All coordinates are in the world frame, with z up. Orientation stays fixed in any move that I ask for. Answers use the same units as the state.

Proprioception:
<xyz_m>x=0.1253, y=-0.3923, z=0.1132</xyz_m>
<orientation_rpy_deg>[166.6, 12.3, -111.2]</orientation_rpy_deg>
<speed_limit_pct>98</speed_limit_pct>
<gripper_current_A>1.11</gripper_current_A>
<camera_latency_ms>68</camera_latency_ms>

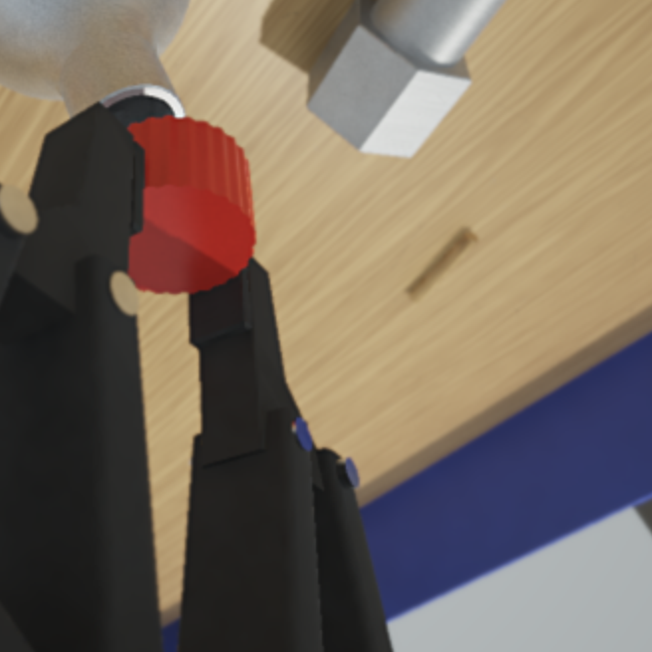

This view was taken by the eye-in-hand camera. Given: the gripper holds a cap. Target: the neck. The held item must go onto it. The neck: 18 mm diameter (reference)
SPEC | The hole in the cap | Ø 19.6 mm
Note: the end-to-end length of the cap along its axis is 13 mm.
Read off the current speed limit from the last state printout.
98%
